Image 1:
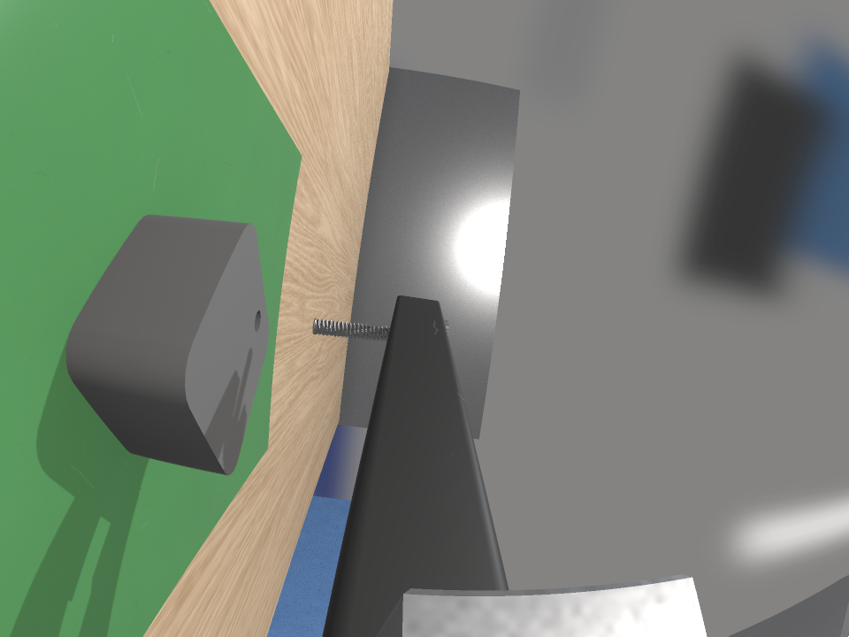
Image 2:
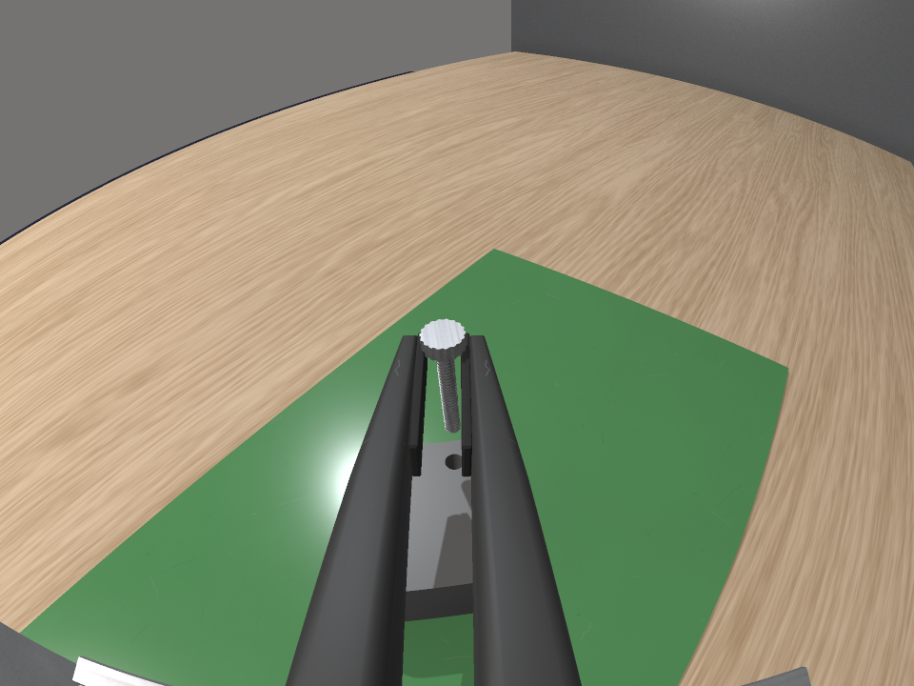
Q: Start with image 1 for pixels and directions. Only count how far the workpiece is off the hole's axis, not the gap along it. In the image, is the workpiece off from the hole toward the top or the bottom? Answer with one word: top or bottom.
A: top
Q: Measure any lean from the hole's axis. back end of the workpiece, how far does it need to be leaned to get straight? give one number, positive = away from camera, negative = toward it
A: +2°
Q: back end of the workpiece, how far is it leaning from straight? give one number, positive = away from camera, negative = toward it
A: -2°
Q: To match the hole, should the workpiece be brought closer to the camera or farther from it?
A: Closer
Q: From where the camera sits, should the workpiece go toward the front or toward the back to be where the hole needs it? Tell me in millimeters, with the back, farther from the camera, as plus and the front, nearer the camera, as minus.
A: -0.9 mm
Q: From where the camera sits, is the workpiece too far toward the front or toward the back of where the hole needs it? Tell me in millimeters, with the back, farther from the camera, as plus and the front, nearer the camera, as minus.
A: +0.9 mm
